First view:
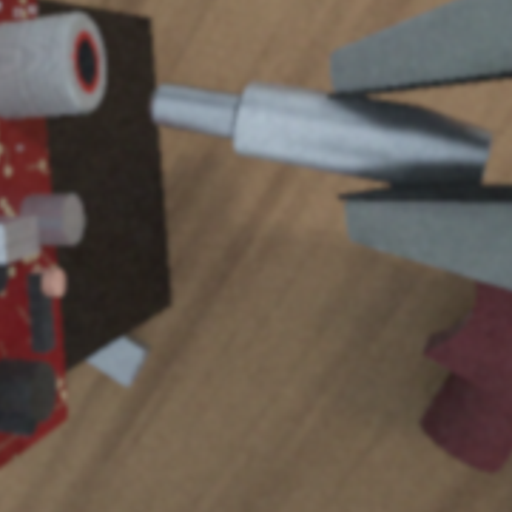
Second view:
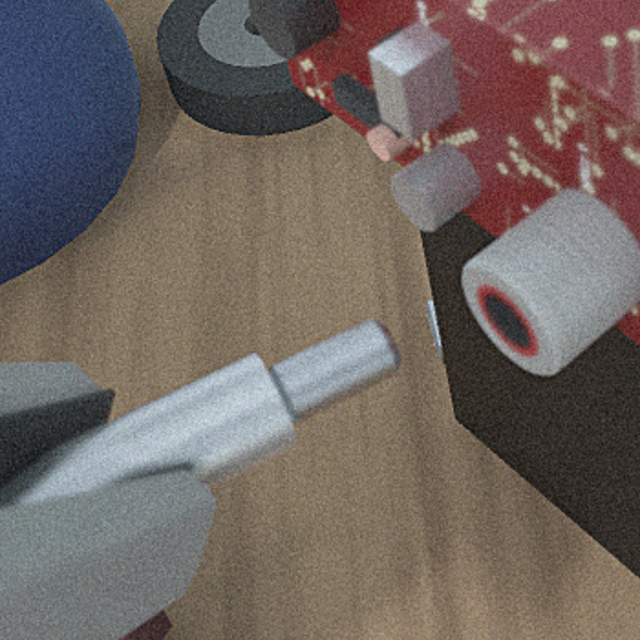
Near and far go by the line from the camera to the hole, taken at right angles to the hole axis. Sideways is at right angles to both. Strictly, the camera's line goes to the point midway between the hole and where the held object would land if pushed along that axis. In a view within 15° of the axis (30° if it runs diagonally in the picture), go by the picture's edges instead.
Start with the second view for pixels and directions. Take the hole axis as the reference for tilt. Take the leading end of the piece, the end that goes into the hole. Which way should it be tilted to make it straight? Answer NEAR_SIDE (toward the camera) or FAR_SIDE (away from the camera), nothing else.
FAR_SIDE
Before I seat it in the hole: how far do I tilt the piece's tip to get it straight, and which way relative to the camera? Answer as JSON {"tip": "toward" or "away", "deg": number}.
{"tip": "away", "deg": 7}
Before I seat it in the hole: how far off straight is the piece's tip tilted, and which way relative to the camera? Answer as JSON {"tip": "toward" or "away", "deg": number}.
{"tip": "toward", "deg": 7}
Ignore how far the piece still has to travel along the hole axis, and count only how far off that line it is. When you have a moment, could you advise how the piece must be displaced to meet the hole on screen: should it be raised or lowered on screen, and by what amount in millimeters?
Lowered, 4.9 mm
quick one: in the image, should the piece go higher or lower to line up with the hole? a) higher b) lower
b
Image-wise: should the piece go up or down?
Down
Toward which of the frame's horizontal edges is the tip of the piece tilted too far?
Toward the bottom edge
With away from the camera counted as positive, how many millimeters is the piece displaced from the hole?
3.2 mm
